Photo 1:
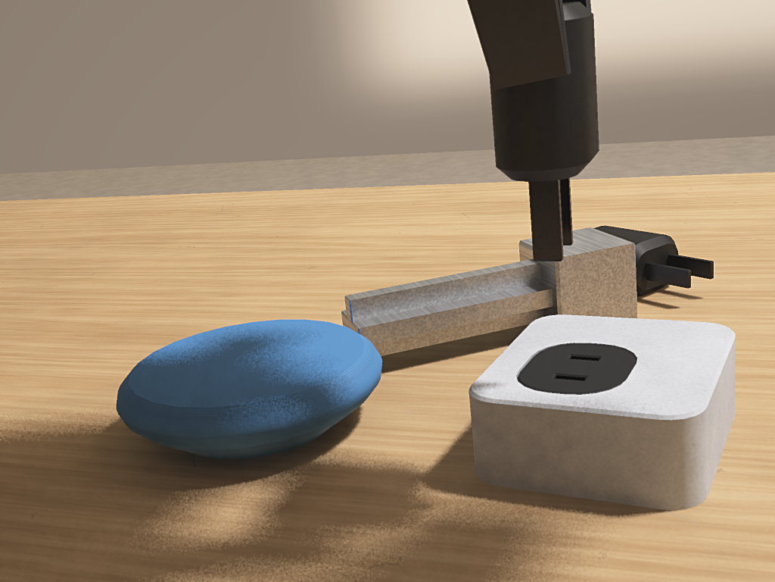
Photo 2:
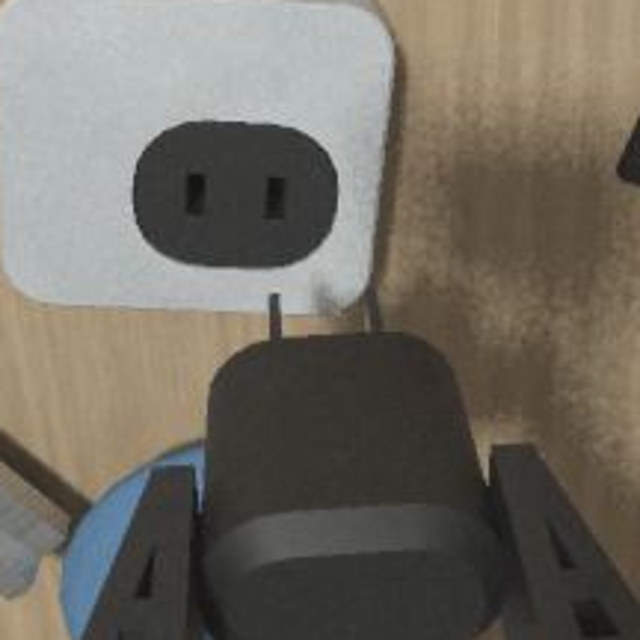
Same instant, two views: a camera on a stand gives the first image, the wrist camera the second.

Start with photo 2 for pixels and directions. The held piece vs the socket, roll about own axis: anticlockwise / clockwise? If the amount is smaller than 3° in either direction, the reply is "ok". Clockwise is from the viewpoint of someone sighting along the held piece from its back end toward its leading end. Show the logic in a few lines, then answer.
Across its leading end, its midline runs from (269, 313) to (375, 306)
Matched to the socket, that would run from (269, 307) to (375, 311)
So it's rolled about 7° anticlockwise
Final answer: anticlockwise
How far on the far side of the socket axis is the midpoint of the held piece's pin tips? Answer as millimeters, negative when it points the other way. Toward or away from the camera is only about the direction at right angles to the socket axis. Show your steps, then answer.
Photo 2: leading end at (322, 309), socket at (235, 198)
Photo 1: leading end at (553, 252), socket at (577, 366)
Let g be the gap along the axis, d the offset away from photo 2's camera, and s the offset to the right in photo 2
s ≈ 11.9 mm
In photo 2 it looks 14.6 mm out along the axis: 0.44 g + 0.89 d - 0.07 s = 14.6
In photo 1 it looks 25.3 mm out along the axis: 0.93 g + 0.07 d - 0.37 s = 25.3
Solving: g = 31.8 mm, d = 1.6 mm
Final answer: +1.6
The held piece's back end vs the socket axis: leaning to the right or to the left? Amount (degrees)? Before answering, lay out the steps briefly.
Leading end at (322, 309)
50 mm back along its center line: (353, 593)
If it were straight, that would be at (353, 593)
The difference has a component of 0.0 px to the left
At about 10.65 px/mm, that's 0.0 / 10.65 = 0.0 mm
Its back end leans asin(0.0 / 50) = 0° that way
Final answer: 0°
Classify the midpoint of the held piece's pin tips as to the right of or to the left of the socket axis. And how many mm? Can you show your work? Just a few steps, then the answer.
Leading end at (322, 309), socket at (235, 198)
Gap along the axis ≈ 31.9 mm
Pushed straight in, it lands at (311, 203)
Its miss has a component of 75.0 px to the right
Scale that way ≈ 6.28 px/mm
Offset = 75.0 / 6.28 = 11.9 mm
Final answer: 11.9 mm right
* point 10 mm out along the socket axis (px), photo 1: (575, 327)
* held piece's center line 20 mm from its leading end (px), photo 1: (548, 163)
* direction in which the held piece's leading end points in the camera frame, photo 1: [0.10, 0.95, 0.29]
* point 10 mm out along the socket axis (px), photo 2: (235, 227)
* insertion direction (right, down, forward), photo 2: [-0.05, -0.43, 0.90]
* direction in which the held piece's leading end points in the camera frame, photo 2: [-0.05, -0.43, 0.90]
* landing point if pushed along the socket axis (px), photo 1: (561, 386)
